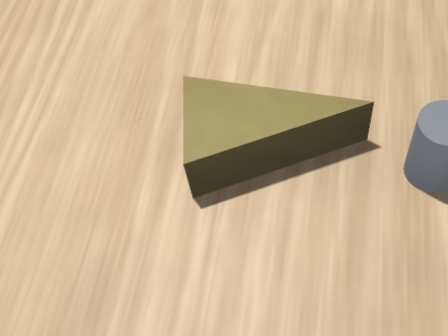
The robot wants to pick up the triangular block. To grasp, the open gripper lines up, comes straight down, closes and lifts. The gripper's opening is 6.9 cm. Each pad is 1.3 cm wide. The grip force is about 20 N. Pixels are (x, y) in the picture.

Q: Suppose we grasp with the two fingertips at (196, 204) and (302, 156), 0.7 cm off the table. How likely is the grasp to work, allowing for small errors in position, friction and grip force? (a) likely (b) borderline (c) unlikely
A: c
